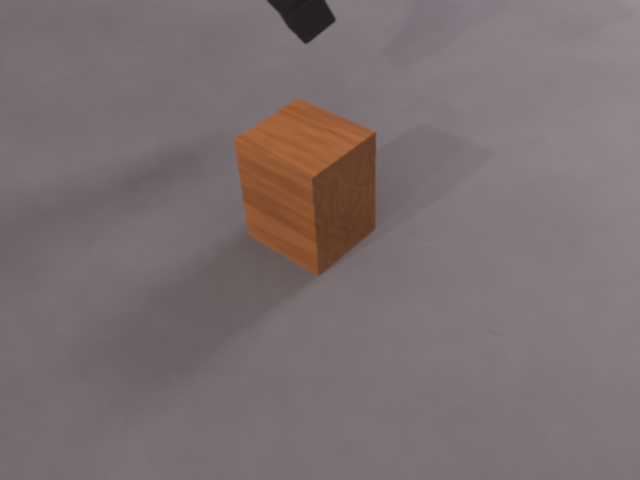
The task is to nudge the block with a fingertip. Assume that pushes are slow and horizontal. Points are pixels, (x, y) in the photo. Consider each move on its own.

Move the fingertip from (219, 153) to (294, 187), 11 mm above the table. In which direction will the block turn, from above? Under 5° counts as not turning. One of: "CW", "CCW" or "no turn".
CW

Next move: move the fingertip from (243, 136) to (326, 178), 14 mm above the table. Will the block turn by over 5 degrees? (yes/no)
yes

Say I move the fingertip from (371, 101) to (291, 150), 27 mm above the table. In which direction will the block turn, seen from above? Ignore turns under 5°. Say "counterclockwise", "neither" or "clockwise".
counterclockwise
